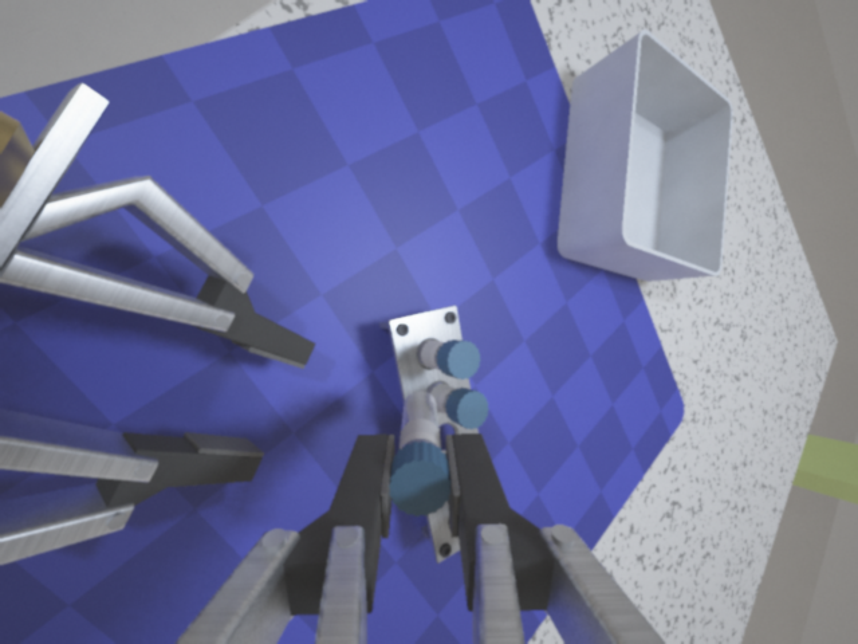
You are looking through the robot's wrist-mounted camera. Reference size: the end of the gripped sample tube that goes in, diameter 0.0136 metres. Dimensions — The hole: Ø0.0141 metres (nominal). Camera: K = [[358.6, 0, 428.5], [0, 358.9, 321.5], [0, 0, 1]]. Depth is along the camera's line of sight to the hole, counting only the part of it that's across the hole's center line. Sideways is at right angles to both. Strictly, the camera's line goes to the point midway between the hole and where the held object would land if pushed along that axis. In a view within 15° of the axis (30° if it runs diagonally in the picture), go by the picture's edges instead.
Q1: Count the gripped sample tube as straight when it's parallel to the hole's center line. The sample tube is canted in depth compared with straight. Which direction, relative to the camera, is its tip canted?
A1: Away from the camera
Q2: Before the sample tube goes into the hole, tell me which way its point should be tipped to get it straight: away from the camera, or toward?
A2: Toward
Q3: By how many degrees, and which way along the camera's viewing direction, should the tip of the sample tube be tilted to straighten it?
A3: 18° toward the camera
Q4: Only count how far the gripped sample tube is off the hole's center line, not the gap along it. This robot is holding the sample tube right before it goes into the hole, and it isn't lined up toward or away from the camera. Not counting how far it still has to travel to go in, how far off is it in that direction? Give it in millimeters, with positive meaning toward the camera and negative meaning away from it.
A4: +38 mm
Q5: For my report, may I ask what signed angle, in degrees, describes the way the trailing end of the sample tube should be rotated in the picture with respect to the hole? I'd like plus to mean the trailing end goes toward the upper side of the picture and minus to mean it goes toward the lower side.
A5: +22°
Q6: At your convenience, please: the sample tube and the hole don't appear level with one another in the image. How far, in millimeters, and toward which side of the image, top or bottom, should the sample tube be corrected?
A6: Toward the bottom, 8 mm
